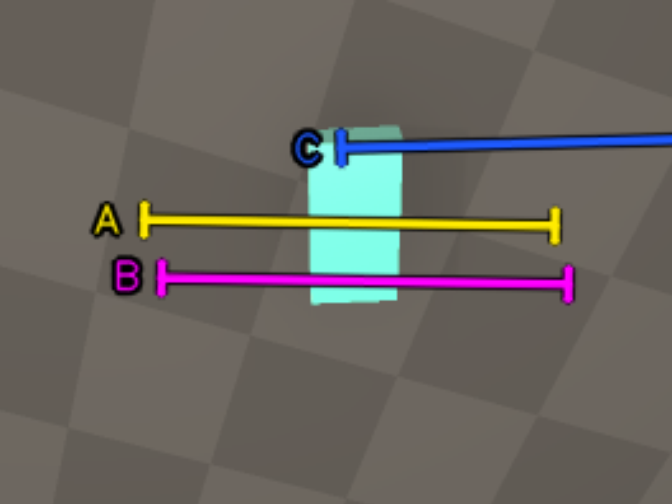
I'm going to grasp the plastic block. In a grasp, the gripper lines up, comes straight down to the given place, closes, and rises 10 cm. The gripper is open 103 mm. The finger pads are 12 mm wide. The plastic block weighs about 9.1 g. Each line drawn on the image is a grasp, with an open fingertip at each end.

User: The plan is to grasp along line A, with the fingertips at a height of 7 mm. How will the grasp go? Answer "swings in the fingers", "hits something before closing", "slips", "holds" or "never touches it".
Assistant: holds
